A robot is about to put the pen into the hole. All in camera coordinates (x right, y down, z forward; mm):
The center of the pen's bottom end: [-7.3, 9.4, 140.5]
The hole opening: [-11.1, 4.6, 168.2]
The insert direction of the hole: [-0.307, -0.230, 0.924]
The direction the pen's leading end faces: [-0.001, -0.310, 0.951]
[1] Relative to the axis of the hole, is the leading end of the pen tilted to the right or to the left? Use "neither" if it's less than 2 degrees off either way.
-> Right
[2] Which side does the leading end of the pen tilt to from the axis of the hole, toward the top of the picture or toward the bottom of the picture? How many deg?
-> 4 degrees up
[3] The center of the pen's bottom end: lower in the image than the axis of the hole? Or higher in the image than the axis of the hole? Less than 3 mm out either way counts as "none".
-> none
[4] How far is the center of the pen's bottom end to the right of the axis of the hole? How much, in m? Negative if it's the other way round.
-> -0.0050
